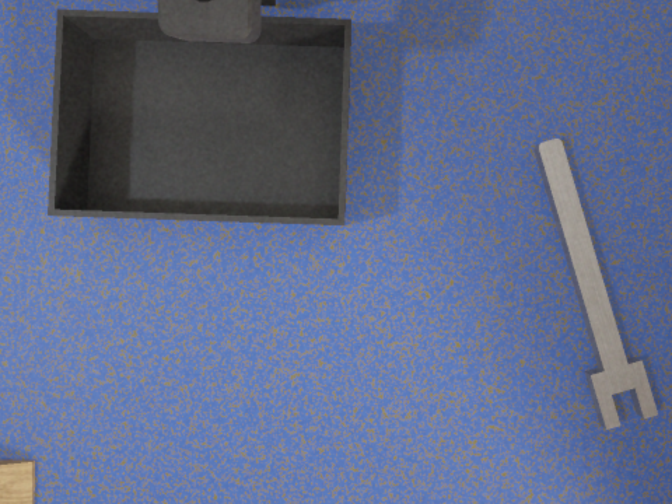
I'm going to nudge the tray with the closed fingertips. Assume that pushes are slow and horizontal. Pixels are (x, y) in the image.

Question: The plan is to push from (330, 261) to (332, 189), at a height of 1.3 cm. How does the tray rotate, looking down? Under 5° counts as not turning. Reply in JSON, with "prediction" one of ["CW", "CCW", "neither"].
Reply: {"prediction": "CCW"}
